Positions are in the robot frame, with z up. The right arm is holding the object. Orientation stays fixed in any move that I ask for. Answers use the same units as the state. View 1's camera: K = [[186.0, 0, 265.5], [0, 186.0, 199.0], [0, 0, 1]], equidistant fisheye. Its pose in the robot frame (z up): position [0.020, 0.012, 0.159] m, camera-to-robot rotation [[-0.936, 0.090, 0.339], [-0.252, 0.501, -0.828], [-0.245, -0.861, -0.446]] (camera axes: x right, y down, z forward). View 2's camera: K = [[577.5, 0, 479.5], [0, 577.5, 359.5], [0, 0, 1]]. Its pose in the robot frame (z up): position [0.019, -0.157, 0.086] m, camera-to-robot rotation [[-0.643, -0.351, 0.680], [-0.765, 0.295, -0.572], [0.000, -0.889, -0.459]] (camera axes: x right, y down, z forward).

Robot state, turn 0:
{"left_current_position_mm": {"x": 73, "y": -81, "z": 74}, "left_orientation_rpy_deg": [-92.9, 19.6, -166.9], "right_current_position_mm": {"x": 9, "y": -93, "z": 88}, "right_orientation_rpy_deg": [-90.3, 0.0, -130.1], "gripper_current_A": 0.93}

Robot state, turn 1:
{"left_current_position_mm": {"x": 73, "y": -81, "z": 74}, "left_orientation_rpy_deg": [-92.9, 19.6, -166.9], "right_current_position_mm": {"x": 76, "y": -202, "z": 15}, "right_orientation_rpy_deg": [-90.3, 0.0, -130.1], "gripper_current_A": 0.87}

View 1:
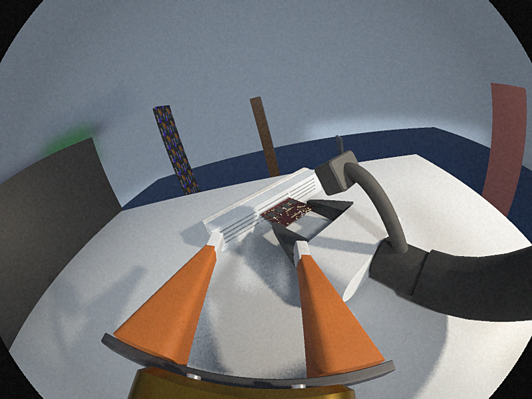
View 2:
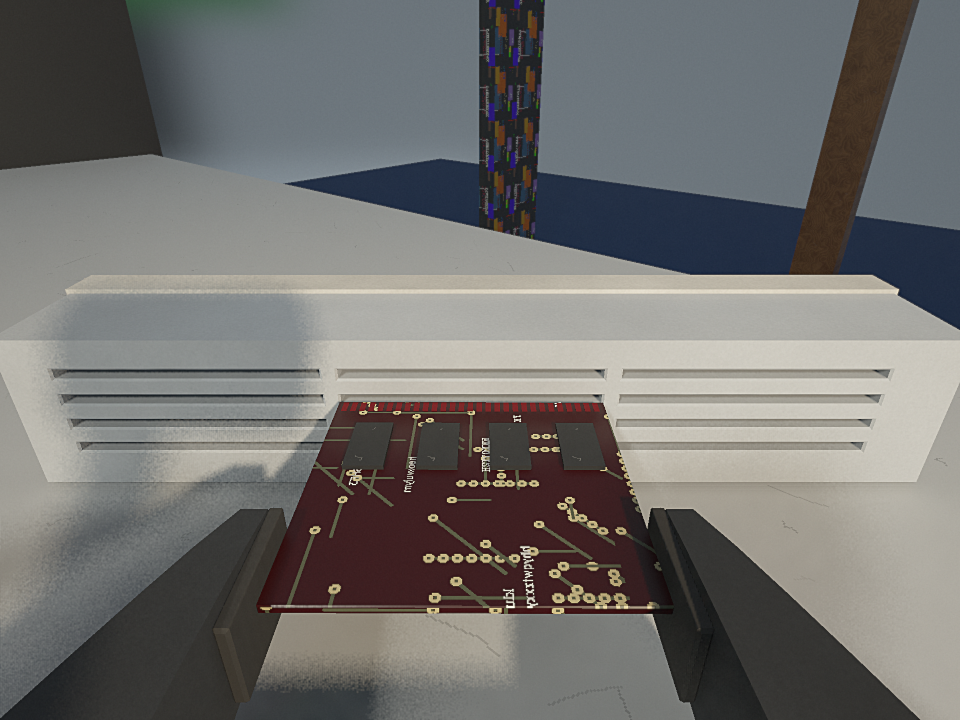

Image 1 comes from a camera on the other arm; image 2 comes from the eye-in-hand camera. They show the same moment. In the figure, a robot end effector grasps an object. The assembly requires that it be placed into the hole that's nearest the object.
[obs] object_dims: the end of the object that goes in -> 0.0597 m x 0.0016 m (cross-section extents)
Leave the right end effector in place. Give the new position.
{"x": 76, "y": -202, "z": 15}
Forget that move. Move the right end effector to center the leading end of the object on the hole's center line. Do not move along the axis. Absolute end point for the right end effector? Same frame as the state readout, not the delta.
{"x": 76, "y": -202, "z": 15}
